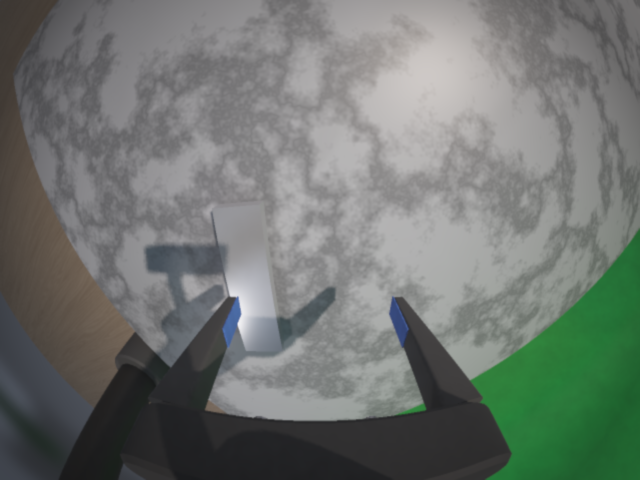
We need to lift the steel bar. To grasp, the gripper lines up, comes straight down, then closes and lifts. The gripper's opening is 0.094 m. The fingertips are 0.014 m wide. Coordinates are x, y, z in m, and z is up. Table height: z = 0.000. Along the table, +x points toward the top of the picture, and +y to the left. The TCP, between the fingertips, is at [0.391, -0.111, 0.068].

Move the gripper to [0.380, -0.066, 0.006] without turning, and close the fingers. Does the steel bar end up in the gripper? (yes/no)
yes

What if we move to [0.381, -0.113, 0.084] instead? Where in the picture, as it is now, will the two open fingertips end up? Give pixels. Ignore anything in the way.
[239, 333] and [397, 333]

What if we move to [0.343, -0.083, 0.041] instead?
[225, 331] and [339, 335]

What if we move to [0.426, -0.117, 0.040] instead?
[252, 237] and [394, 238]

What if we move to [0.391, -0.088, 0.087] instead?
[195, 321] and [357, 327]
